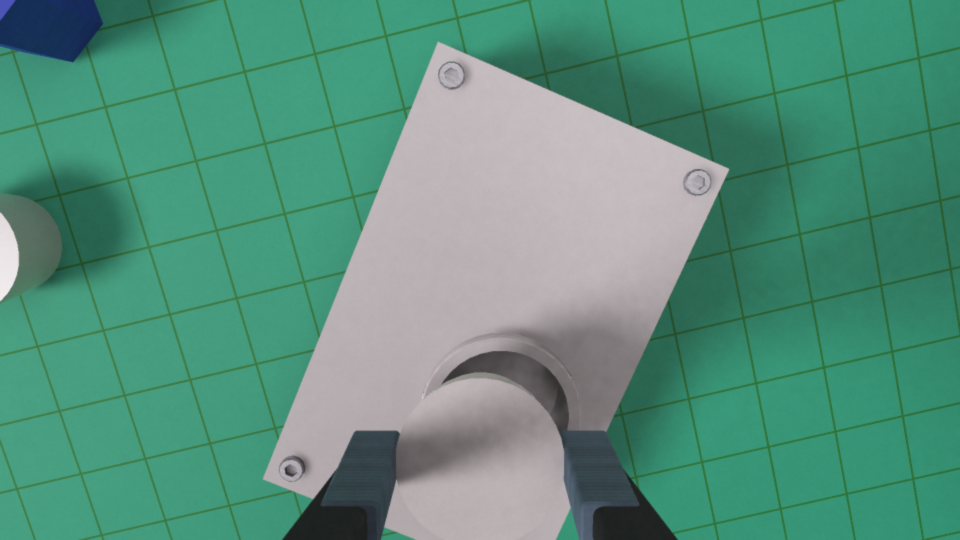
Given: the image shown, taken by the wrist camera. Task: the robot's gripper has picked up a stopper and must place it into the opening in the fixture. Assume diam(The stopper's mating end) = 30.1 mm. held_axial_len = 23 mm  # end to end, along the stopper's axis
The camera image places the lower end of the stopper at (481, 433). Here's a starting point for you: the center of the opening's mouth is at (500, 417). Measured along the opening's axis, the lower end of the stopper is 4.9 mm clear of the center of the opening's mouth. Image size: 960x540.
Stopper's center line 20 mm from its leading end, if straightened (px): (481, 472)

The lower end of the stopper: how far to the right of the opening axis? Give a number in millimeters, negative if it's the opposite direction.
-4.5

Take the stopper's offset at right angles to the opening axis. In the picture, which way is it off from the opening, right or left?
left
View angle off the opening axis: 19.9 degrees
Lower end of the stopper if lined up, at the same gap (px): (501, 424)
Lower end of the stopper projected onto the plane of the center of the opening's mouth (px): (481, 425)

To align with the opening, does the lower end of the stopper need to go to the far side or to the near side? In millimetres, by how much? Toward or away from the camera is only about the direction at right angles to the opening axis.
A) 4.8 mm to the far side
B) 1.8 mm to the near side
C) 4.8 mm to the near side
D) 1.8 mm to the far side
B

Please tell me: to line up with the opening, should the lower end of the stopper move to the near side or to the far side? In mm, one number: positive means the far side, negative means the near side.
-1.8
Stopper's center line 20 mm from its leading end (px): (479, 458)

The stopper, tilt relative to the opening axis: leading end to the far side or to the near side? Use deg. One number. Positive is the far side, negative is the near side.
7.6

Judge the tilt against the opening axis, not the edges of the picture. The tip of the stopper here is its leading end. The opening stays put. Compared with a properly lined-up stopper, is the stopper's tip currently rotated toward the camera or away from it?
The tip is rotated 7.6° away from the camera.
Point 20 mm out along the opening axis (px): (503, 452)
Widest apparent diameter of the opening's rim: 136 px
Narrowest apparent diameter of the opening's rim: 130 px
